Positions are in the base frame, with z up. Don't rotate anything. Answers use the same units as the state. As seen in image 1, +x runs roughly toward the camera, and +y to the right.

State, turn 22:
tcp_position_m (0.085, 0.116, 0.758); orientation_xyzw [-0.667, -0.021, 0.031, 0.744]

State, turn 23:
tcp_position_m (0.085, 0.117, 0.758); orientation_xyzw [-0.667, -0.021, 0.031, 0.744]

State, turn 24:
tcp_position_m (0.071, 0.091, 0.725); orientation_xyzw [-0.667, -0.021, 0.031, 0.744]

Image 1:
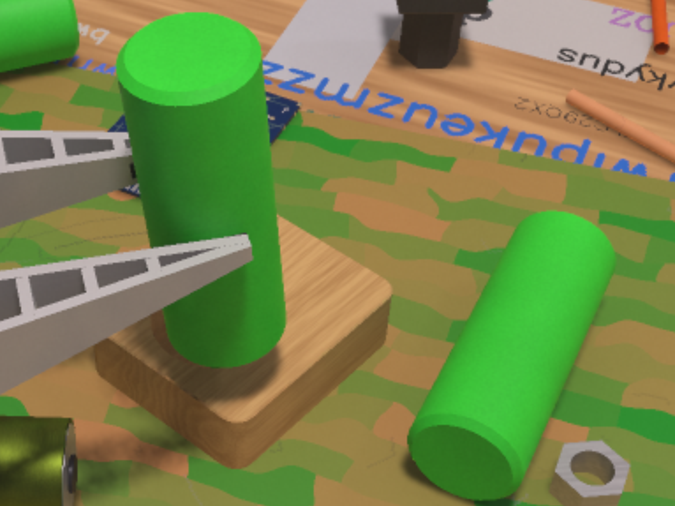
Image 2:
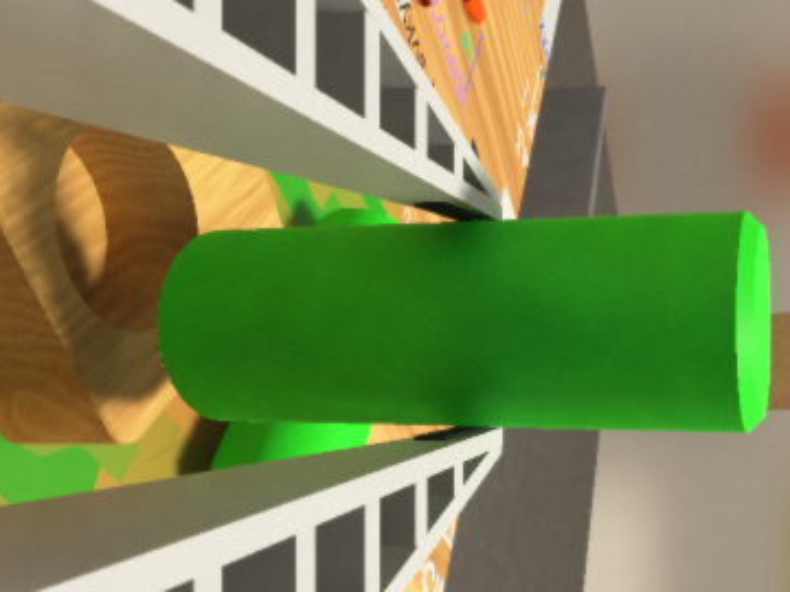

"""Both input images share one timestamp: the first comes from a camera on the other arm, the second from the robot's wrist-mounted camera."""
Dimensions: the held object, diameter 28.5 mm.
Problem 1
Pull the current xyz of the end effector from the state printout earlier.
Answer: (0.071, 0.091, 0.725)
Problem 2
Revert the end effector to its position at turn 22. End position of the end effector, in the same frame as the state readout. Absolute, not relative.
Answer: (0.085, 0.116, 0.758)
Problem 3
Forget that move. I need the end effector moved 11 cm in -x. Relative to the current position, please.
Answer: (-0.110, 0.000, 0.000)
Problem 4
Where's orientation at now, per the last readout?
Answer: [-0.667, -0.021, 0.031, 0.744]
